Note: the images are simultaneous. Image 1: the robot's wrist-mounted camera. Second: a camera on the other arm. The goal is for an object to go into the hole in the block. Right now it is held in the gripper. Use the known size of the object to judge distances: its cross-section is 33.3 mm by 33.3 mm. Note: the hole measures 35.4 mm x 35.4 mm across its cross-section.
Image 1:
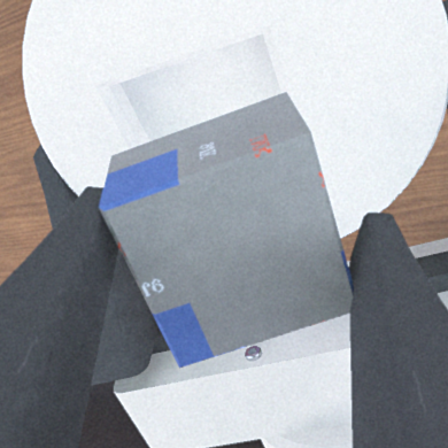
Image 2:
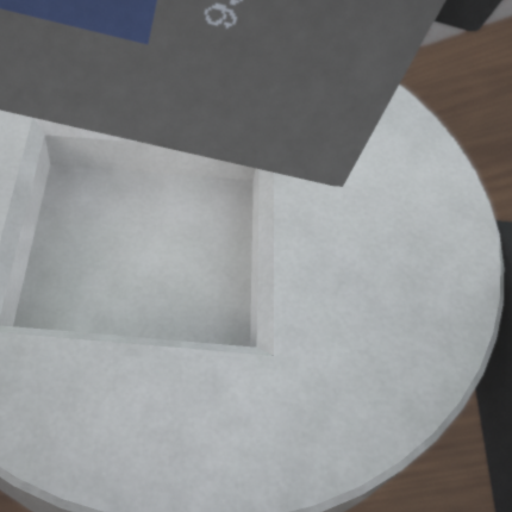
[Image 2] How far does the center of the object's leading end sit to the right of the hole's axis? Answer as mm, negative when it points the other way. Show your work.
Leading end at (181, 60), hole at (139, 222)
Gap along the axis ≈ 28.8 mm
Pushed straight in, it lands at (173, 219)
Its miss has a component of 33.4 px to the right
Scale that way ≈ 6.77 px/mm
Offset = 33.4 / 6.77 = 4.9 mm
So: 4.9

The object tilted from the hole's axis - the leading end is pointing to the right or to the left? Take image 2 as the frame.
Left

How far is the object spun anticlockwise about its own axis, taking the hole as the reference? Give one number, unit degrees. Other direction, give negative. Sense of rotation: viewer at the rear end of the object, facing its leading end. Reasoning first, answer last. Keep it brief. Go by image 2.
Across its leading end, its midline runs from (36, 25) to (320, 94)
Matched to the hole, that would run from (35, 27) to (320, 92)
So it's rolled about 1° clockwise
So: -1

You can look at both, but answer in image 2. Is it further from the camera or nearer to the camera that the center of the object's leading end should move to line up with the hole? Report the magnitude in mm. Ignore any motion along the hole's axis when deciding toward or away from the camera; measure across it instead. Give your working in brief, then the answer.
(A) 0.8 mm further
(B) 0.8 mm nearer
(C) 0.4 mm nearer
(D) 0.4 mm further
Image 2: leading end at (181, 60), hole at (139, 222)
Image 1: leading end at (227, 203), hole at (212, 135)
Let g be the gap along the axis, d the offset away from image 2's camera, and s the offset to the right in image 2
s ≈ 4.9 mm
In image 2 it looks 17.5 mm out along the axis: 0.59 g + 0.8 d - 0.04 s = 17.5
In image 1 it looks 12.4 mm out along the axis: 0.52 g - 0.74 d - 0.42 s = 12.4
Solving: g = 28.9 mm, d = 0.8 mm
So: B

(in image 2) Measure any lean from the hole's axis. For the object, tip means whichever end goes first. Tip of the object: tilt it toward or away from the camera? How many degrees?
Away, 10°

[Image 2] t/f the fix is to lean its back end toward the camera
true

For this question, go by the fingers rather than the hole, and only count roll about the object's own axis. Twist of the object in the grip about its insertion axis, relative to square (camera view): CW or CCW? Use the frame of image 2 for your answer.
CCW
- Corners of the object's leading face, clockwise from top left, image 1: (116, 156), (283, 95), (326, 245), (179, 294)
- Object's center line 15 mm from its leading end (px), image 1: (234, 238)
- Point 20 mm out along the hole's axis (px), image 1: (208, 187)
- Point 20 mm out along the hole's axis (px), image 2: (137, 123)
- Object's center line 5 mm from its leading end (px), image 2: (192, 17)
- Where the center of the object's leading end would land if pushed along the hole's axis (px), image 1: (230, 125)
